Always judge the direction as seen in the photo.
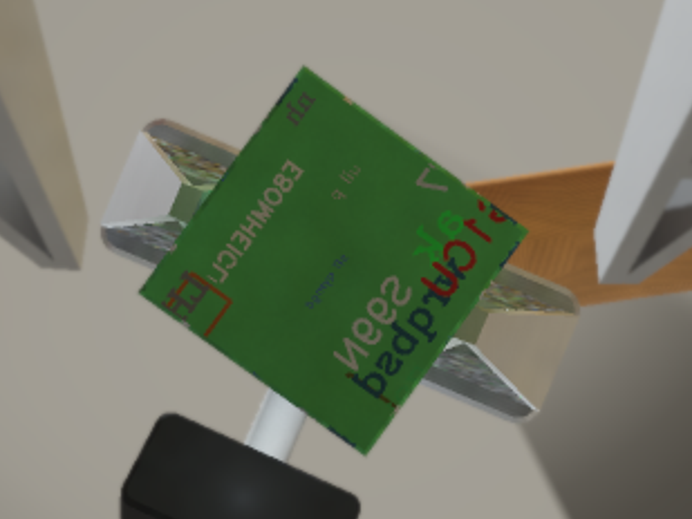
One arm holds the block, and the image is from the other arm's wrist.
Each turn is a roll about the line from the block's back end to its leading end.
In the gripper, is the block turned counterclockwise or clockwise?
clockwise

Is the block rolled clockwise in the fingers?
yes
